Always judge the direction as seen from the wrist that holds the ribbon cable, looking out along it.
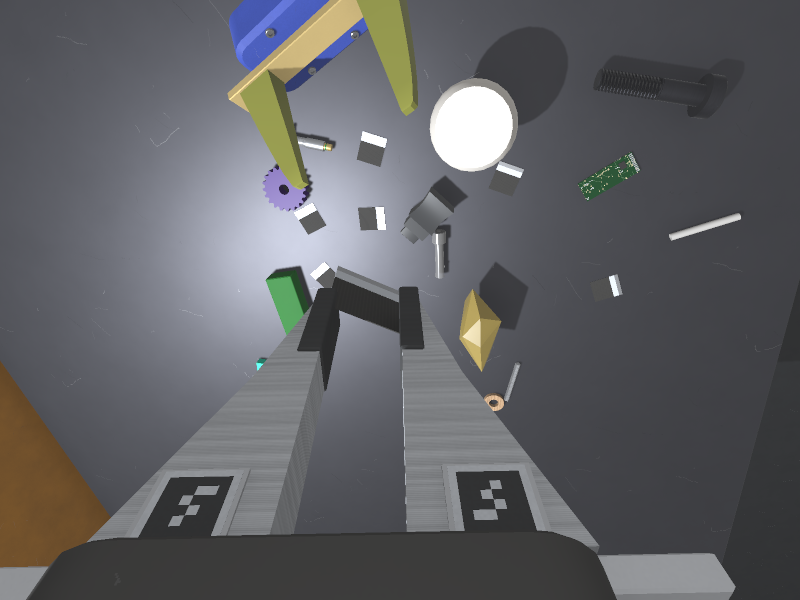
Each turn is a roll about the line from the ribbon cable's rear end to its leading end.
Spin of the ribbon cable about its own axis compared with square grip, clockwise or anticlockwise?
Clockwise
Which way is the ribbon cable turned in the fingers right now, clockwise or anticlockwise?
Clockwise
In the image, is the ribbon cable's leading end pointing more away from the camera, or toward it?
Away
